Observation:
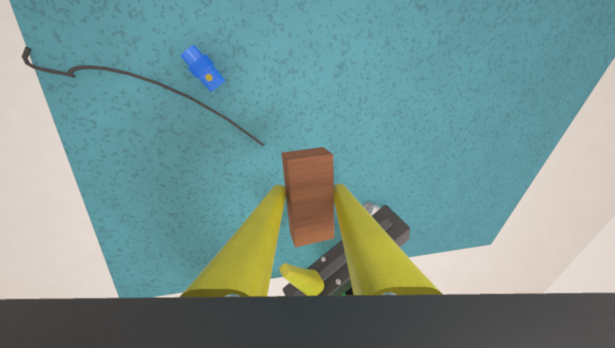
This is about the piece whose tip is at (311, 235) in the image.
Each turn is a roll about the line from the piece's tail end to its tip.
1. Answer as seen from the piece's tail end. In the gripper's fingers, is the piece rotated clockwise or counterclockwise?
Counterclockwise

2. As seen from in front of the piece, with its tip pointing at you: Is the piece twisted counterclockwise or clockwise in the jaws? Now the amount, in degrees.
Clockwise, 16 deg
